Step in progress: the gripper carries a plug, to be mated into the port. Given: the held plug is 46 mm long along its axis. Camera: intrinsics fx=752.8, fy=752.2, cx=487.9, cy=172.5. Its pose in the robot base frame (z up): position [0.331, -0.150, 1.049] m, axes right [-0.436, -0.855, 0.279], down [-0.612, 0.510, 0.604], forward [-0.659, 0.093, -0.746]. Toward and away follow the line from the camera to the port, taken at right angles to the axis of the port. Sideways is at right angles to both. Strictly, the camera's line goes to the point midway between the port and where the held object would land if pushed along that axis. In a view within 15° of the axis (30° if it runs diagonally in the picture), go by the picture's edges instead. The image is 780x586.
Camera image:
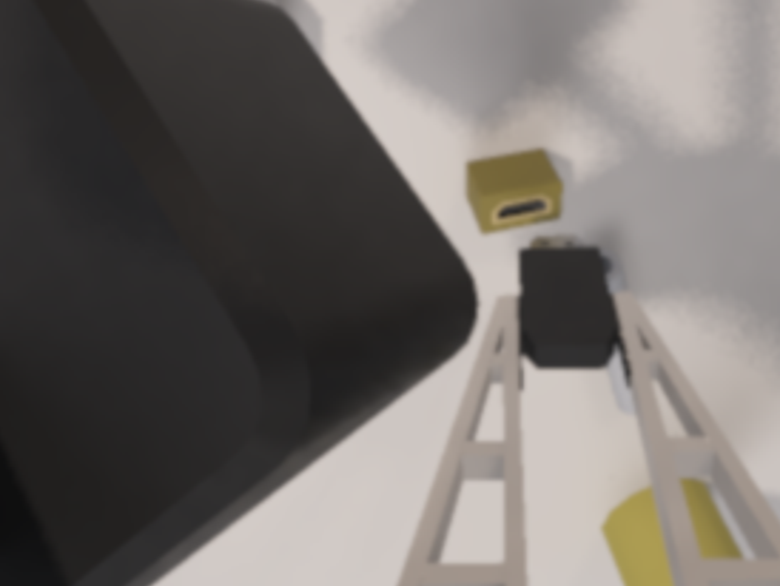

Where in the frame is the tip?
x=556, y=242
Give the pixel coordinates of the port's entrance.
x=521, y=208
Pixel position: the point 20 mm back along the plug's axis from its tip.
x=562, y=285
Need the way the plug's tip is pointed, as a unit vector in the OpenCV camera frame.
[0.01, -0.44, 0.90]
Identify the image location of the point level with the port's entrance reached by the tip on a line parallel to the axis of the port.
x=540, y=211
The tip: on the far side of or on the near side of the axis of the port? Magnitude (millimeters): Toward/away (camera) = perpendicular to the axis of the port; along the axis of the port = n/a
4 mm to the far side
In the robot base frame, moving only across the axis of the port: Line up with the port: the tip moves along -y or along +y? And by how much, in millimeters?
4 mm +y
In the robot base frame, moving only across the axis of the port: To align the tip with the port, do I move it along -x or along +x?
+x
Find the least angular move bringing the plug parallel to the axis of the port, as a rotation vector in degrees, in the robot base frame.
[9, -19, 0]
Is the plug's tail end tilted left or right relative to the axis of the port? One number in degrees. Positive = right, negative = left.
-10
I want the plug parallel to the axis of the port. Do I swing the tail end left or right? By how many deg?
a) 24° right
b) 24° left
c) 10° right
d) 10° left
c
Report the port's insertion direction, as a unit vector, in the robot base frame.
[0.00, 0.00, -1.00]
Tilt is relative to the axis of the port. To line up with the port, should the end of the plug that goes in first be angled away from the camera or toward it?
toward
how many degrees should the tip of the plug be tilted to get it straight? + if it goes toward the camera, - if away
+19°
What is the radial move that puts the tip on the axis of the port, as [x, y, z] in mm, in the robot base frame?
[4.6, 3.7, 0.0]
